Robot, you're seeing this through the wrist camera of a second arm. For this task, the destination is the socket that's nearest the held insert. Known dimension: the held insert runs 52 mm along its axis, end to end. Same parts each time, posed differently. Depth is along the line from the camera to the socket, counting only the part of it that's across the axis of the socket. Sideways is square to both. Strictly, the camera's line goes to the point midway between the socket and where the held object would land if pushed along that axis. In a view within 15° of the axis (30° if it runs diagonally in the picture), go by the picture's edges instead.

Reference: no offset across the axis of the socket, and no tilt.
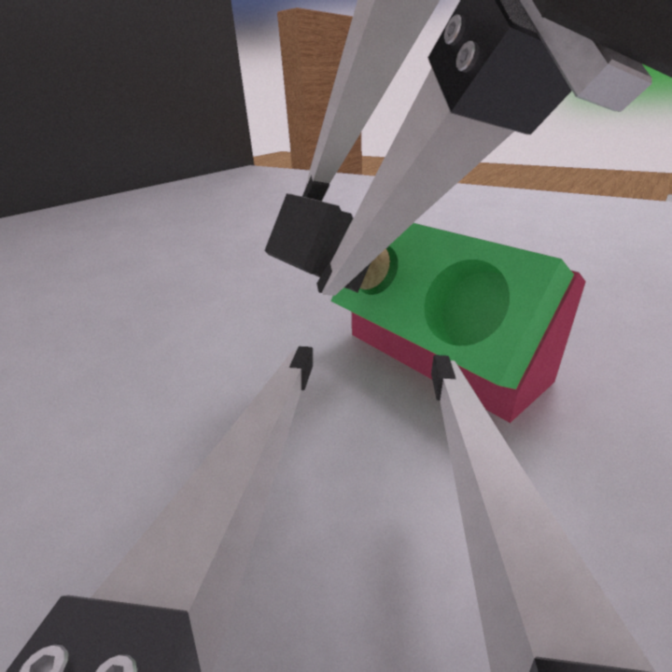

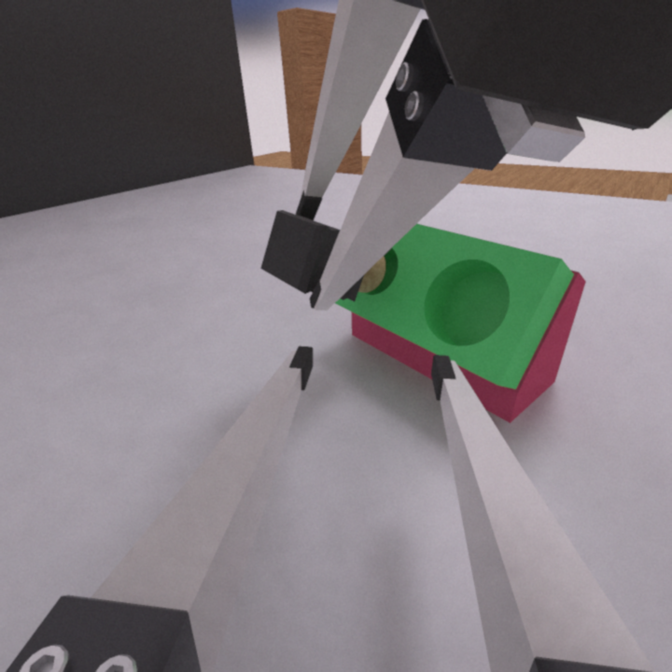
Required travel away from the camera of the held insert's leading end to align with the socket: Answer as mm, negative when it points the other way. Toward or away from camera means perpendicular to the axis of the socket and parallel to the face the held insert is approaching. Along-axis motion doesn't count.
-2
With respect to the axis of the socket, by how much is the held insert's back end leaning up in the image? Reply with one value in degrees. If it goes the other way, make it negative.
-7.5
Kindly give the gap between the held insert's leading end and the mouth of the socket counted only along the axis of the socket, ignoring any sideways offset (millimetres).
3 mm
